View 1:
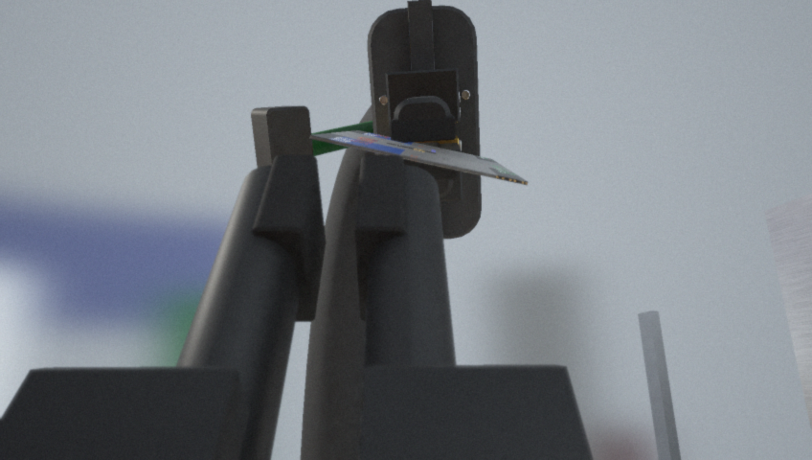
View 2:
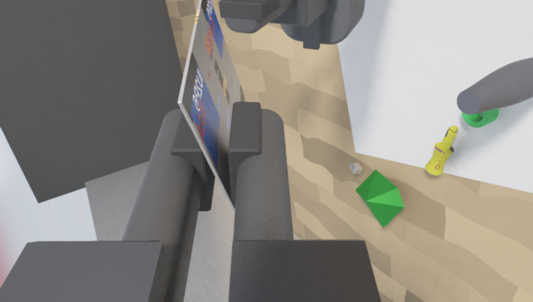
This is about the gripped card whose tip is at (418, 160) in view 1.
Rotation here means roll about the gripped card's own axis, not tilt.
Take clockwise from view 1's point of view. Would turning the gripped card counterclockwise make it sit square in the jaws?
Yes
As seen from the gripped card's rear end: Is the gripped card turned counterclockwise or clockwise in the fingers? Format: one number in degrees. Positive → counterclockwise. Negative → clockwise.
15.2
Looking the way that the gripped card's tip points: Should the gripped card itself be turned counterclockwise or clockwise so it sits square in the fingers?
Clockwise
